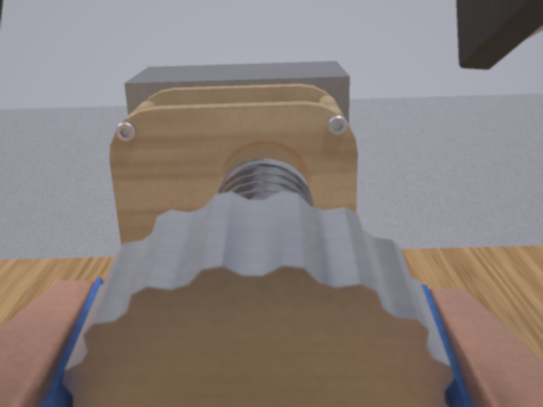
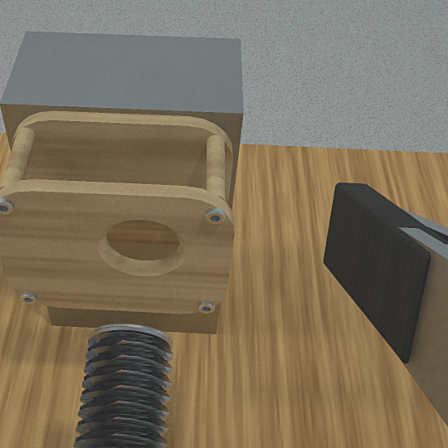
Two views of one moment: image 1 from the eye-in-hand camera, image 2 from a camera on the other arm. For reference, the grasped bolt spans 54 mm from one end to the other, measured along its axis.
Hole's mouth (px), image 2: (142, 249)
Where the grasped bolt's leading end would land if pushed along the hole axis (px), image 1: (265, 154)
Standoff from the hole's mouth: 32.7 mm
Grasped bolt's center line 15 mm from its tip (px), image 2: (124, 404)
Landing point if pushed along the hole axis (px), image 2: (142, 229)
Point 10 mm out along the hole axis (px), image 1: (265, 198)
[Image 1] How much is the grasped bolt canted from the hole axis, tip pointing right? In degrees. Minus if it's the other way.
0.1
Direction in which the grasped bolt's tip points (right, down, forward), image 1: [0.00, -0.51, 0.86]
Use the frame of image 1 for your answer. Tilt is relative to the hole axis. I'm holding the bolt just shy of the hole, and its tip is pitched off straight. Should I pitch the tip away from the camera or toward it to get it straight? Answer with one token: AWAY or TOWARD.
AWAY
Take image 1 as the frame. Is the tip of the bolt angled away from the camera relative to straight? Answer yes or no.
no
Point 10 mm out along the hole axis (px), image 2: (139, 279)
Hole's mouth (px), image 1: (265, 185)
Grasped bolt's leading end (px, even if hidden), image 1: (264, 199)
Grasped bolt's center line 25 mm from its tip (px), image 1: (262, 274)
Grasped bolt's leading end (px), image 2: (131, 338)
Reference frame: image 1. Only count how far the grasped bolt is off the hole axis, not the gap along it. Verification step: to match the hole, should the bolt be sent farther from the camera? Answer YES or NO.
YES
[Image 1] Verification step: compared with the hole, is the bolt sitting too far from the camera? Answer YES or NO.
NO
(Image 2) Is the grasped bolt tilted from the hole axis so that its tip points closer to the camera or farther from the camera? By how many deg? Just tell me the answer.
9.4 degrees closer
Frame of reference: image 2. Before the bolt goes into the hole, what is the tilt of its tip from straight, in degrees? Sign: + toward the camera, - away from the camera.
+9.4°
